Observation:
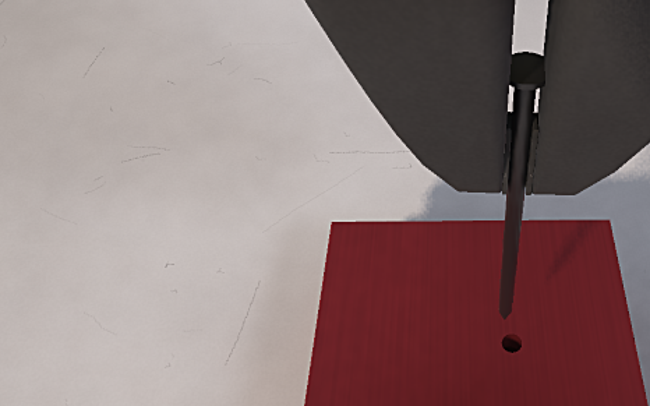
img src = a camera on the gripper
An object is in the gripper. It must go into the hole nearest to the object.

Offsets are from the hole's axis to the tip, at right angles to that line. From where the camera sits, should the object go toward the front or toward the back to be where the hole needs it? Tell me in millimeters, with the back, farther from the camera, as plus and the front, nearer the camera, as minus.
+0.7 mm
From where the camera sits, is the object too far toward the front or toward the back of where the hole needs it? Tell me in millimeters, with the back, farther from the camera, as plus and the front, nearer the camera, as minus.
-0.7 mm
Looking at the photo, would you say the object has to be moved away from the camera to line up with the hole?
Yes
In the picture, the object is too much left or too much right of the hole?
Too much left
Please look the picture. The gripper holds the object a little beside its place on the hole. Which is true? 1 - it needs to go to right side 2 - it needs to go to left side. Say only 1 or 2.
1
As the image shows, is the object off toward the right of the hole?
No
